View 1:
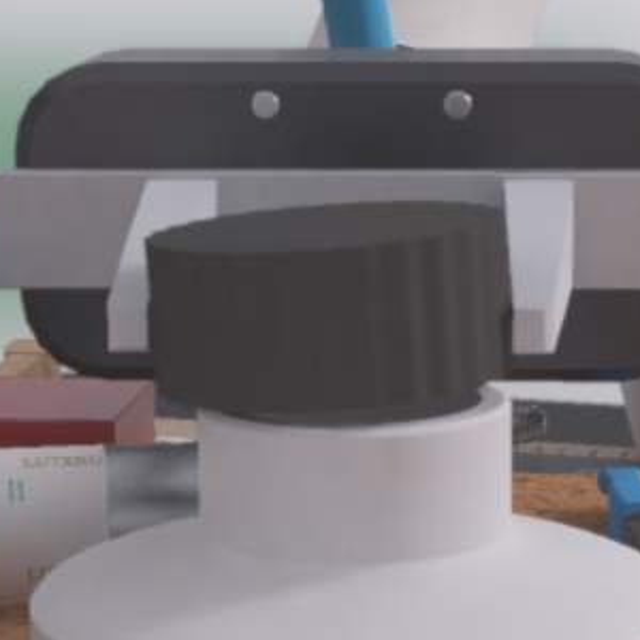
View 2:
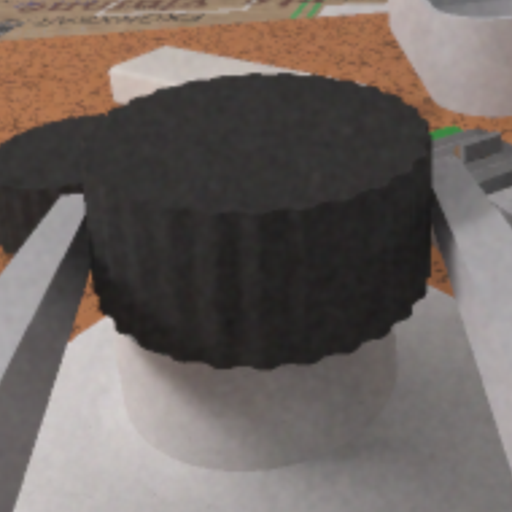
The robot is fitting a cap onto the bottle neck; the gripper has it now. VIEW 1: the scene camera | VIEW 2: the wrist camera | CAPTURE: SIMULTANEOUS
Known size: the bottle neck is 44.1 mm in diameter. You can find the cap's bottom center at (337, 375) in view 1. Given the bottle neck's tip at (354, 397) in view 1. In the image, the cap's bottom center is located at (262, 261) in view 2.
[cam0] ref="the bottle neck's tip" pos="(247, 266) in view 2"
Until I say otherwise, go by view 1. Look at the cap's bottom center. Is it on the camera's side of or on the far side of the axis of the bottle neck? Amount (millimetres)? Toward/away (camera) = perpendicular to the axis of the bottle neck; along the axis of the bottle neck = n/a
3.4 mm to the far side
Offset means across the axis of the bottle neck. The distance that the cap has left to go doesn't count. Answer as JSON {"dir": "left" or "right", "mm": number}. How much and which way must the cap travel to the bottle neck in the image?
{"dir": "right", "mm": 2.5}
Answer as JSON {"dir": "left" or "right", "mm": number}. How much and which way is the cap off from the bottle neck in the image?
{"dir": "left", "mm": 2.5}
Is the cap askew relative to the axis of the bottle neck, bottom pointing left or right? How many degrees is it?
3.9° right
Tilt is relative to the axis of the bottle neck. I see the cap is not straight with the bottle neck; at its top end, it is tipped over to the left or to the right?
It is tipped to the left.
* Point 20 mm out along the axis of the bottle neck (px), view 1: (353, 256)
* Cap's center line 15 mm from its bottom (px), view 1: (328, 270)
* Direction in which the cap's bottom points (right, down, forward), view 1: [0.07, 0.97, 0.22]
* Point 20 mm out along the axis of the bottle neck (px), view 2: (232, 149)
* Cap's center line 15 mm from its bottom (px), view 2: (257, 171)
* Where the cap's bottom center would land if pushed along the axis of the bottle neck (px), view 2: (263, 276)
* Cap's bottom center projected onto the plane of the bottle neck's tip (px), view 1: (337, 393)
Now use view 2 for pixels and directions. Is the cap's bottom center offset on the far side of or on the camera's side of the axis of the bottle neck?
Camera's side
